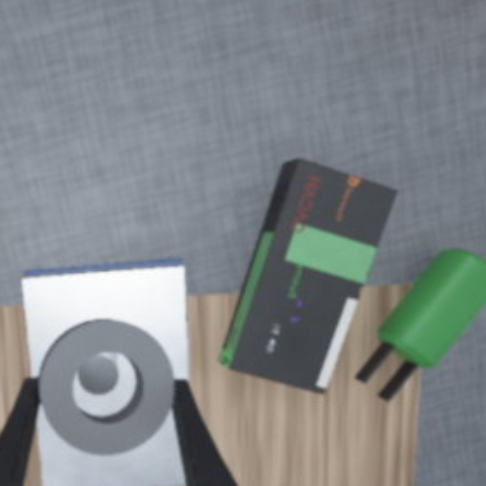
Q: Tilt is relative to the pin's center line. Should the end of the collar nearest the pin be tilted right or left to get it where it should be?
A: right
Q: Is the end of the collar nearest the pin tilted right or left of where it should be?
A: left
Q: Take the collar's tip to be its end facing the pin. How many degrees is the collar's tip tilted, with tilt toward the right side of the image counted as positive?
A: -10°
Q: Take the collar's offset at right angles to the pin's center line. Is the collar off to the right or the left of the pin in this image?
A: The right
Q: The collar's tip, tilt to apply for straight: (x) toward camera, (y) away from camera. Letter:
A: x
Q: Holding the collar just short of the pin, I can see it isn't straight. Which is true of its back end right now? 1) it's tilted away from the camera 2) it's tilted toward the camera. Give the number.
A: 2
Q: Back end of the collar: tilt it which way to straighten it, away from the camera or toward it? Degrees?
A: Away from the camera, 7°
